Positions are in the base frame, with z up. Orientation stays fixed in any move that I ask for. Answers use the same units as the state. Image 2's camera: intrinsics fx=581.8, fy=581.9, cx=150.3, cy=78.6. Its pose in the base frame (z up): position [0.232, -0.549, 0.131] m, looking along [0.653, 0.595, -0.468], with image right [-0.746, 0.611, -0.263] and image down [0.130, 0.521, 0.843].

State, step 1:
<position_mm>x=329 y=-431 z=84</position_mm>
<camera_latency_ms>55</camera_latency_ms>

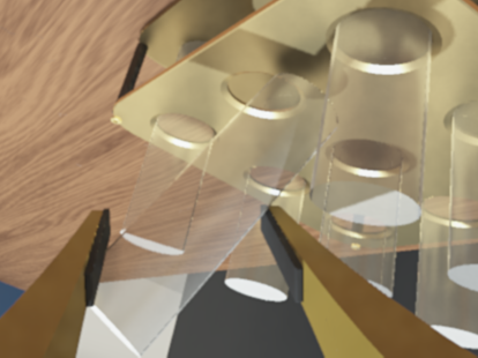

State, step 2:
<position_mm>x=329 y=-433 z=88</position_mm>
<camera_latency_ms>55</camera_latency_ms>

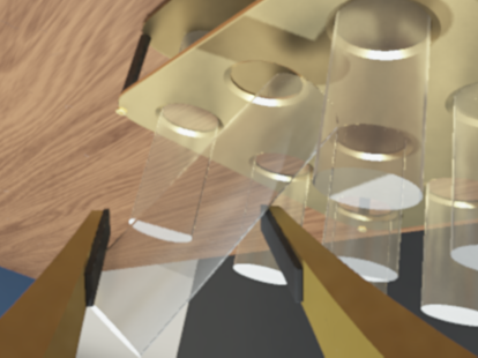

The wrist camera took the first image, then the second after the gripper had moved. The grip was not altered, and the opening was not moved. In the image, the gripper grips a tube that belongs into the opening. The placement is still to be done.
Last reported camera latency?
55 ms

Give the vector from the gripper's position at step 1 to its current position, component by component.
x=0 y=-2 z=4

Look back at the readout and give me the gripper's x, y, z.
x=329 y=-433 z=88
